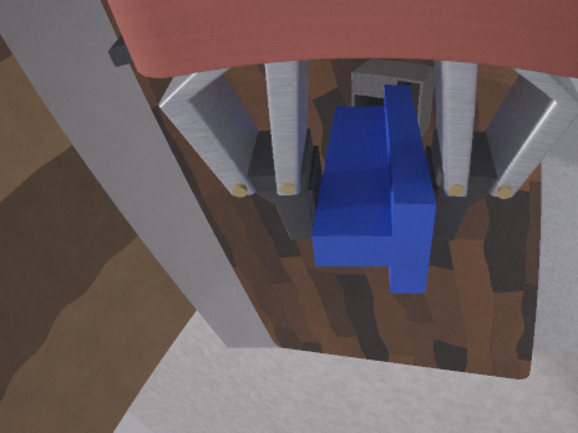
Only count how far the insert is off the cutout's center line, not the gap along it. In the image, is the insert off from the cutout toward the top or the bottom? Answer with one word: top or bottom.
top

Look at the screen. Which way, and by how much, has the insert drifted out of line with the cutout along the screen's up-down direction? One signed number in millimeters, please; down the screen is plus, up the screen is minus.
-4.1 mm

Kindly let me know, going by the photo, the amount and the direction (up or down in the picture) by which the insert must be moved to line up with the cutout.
Down, 4.1 mm

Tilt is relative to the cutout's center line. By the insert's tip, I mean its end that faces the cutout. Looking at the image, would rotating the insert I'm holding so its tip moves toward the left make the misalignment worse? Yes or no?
Yes

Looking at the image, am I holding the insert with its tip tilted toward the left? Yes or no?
Yes

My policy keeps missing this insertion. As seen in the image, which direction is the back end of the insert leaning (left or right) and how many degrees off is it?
Right, 18 degrees
